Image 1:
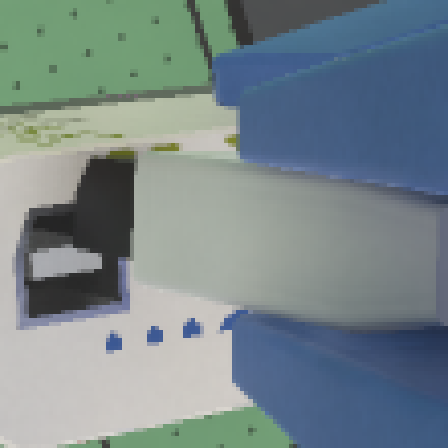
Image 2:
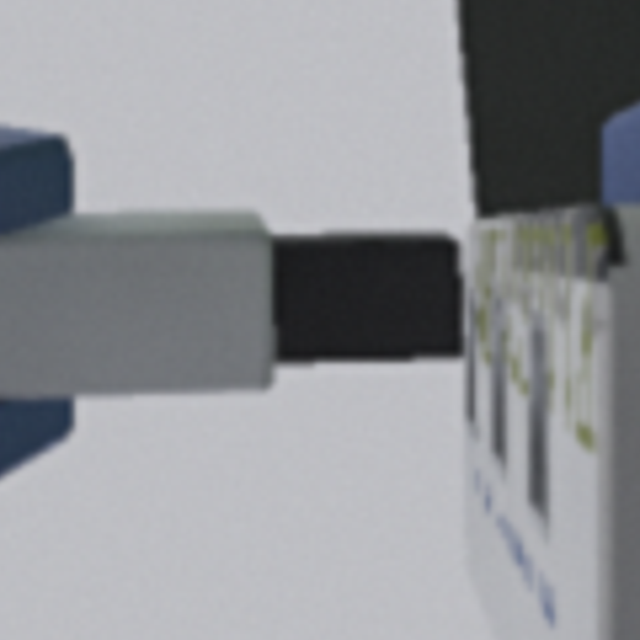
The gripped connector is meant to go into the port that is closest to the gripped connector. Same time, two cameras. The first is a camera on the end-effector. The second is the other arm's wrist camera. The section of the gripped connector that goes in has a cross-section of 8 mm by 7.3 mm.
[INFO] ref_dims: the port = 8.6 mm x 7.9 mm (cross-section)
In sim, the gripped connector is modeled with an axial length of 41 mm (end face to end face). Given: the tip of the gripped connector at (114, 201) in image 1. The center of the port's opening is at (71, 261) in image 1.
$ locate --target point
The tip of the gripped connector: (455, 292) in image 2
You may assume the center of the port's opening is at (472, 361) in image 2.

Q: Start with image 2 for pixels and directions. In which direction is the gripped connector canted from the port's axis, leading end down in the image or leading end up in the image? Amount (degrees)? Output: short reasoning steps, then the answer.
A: Leading end at (455, 292)
20 mm back along its center line: (138, 300)
If it were straight, that would be at (139, 291)
The difference has a component of 9.0 px down in the image
At about 15.92 px/mm, that's 9.0 / 15.92 = 0.6 mm
Its back end leans asin(0.6 / 20) = 2° that way, so its leading end points up in the image
Answer: up, 2°
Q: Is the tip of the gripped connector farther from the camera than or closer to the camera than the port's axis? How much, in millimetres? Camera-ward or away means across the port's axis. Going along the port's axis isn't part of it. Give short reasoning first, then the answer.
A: Image 2: leading end at (455, 292), port at (472, 361)
Image 1: leading end at (114, 201), port at (71, 261)
Let g be the gap along the axis, d the offset away from image 2's camera, and s the offset downward in image 2
s ≈ -4.4 mm
In image 2 it looks 1.1 mm out along the axis: 1.0 g + 0.06 d = 1.1
In image 1 it looks 2.3 mm out along the axis: 0.49 g - 0.81 d + 0.32 s = 2.3
Solving: g = 1.3 mm, d = -3.8 mm
Answer: closer, 3.8 mm
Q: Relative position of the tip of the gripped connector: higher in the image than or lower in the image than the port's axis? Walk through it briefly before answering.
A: Leading end at (455, 292), port at (472, 361)
Gap along the axis ≈ 1.3 mm
Pushed straight in, it lands at (475, 292)
Its miss has a component of 68.4 px up in the image
Scale that way ≈ 15.61 px/mm
Offset = 68.4 / 15.61 = 4.4 mm
Answer: higher
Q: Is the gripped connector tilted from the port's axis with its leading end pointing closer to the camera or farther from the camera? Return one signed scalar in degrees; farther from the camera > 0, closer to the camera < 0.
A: 5
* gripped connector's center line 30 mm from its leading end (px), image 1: (374, 242)
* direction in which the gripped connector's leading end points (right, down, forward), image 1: [-0.54, -0.02, 0.84]
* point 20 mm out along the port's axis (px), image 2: (163, 360)
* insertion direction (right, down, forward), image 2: [1.00, 0.00, 0.02]
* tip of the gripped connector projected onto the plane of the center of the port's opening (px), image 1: (106, 200)
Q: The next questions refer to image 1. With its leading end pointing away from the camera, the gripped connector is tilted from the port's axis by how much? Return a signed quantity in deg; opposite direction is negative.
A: -5
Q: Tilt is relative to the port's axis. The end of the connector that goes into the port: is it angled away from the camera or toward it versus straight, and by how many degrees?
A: Toward the camera, 5°
